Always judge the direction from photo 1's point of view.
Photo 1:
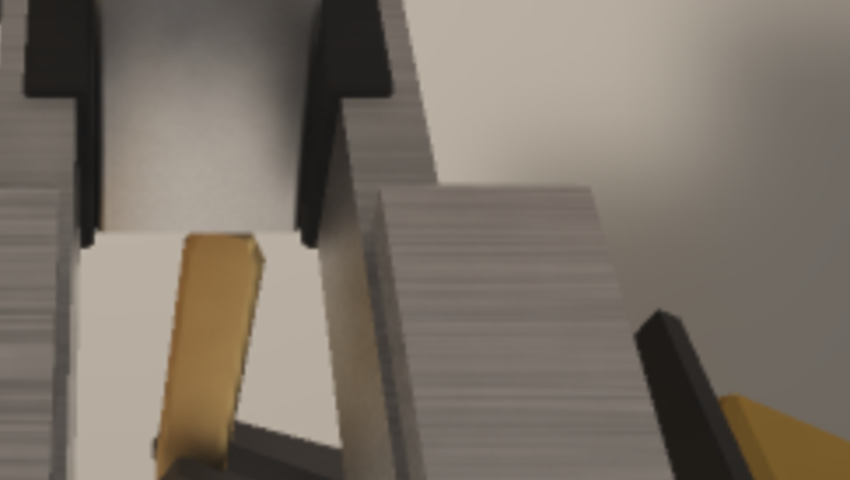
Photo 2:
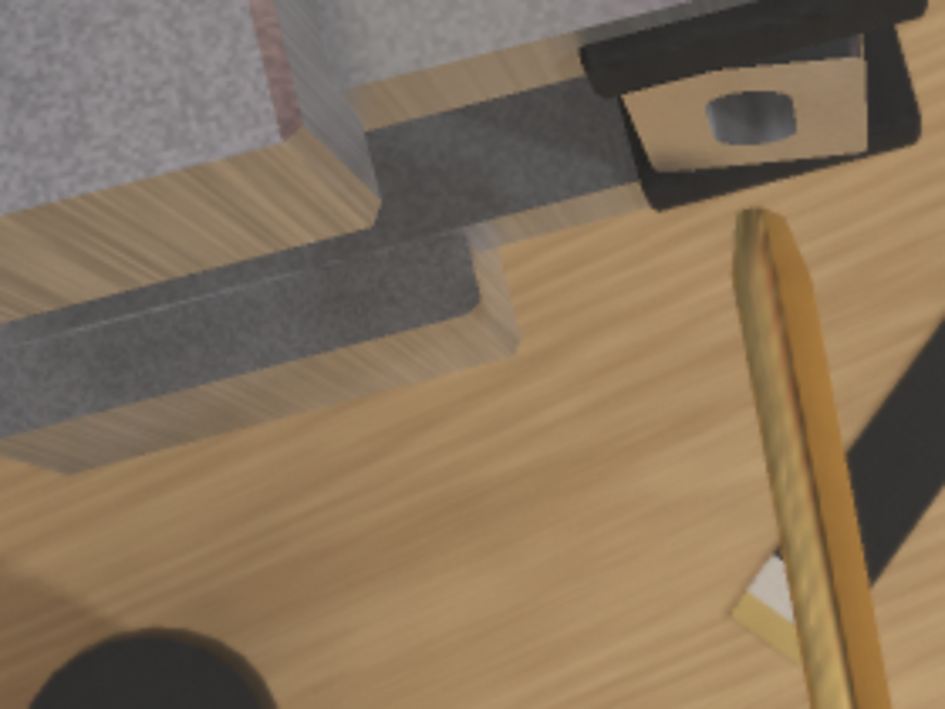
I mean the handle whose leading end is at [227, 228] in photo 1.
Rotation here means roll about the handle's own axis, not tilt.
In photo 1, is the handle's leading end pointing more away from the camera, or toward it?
Toward

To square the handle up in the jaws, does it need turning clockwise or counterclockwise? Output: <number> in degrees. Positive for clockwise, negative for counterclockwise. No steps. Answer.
-16
